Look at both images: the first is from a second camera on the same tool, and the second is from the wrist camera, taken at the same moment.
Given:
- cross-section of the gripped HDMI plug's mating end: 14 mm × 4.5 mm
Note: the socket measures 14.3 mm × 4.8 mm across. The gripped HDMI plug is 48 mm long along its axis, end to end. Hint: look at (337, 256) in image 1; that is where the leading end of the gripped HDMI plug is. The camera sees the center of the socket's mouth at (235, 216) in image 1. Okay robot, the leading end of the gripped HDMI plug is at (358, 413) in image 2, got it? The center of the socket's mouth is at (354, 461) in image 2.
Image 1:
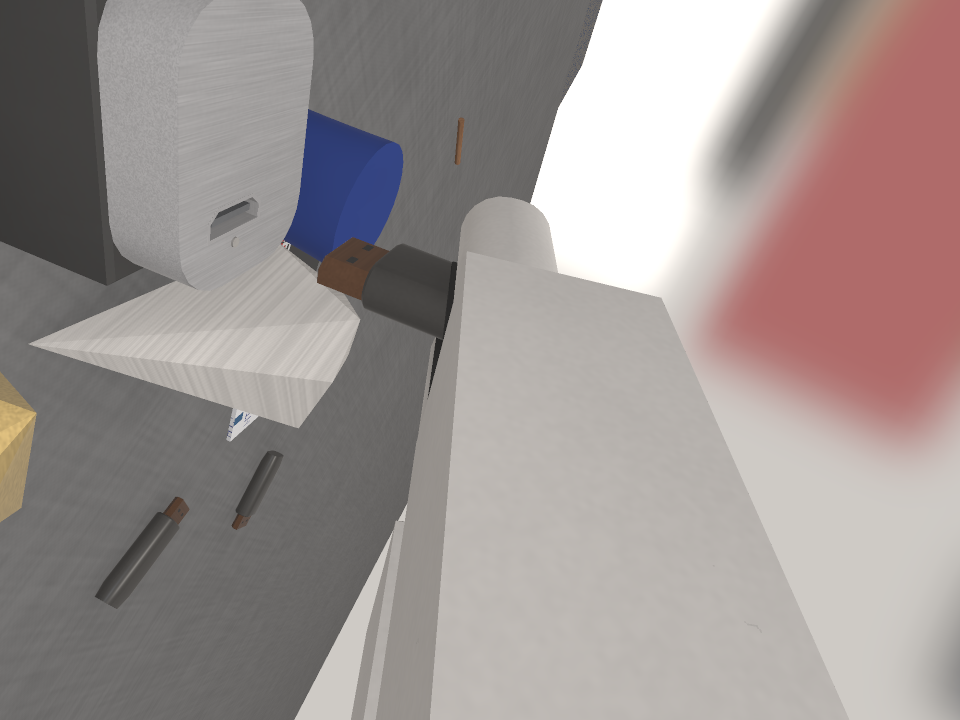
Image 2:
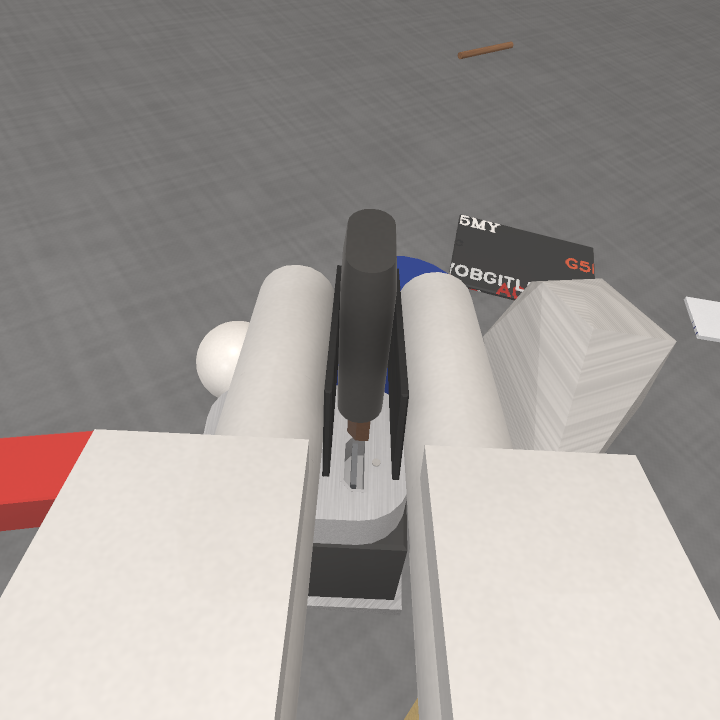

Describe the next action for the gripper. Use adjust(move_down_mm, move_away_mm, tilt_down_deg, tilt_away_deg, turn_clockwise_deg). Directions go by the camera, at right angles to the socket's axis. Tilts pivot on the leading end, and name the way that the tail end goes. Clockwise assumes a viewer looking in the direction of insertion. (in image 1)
adjust(0.0, 0.0, 0, 0, 0)
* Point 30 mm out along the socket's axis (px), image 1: (383, 274)
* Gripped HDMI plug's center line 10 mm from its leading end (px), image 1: (387, 276)
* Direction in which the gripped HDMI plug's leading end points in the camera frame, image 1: [-0.92, -0.37, 0.12]
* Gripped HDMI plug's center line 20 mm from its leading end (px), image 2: (363, 353)
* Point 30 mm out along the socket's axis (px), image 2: (360, 387)
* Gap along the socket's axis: 20.8 mm
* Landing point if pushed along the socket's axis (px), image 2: (354, 462)
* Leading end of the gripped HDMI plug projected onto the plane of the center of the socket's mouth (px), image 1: (235, 216)
